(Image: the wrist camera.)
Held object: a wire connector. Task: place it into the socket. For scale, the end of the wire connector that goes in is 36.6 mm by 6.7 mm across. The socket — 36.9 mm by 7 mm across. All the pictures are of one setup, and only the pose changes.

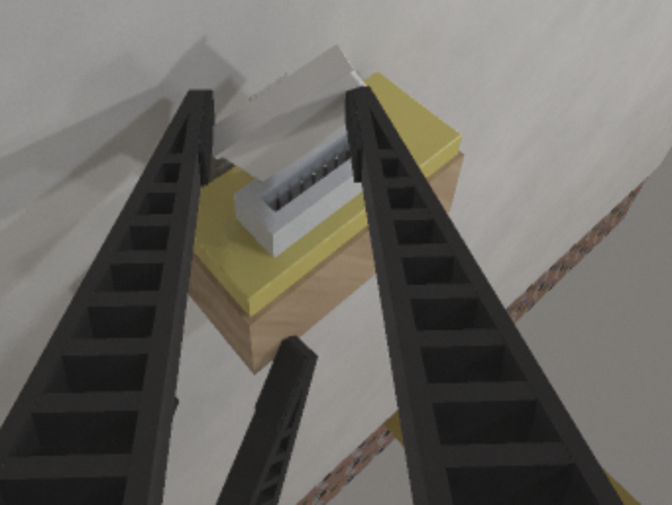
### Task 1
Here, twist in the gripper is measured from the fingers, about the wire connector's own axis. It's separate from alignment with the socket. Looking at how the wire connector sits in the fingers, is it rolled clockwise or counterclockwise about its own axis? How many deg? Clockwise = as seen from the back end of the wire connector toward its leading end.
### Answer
counterclockwise, 25°
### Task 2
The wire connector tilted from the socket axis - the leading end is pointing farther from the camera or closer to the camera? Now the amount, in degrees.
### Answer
farther, 21°

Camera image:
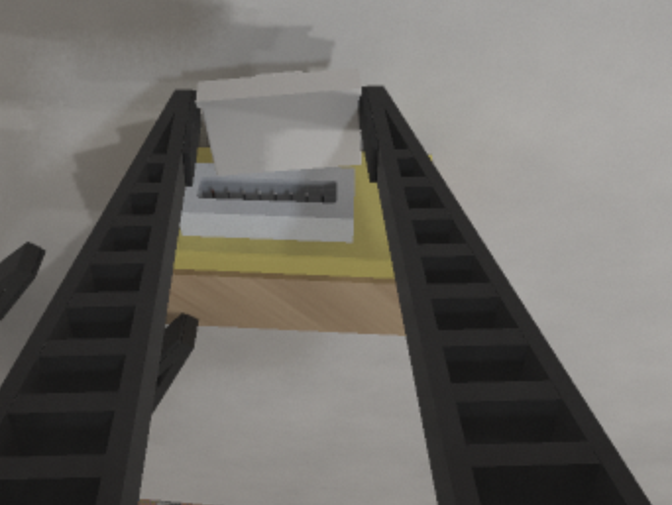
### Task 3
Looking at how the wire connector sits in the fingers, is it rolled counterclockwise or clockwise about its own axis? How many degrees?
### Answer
0°
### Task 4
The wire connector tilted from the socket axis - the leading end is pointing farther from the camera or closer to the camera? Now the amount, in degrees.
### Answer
closer, 7°
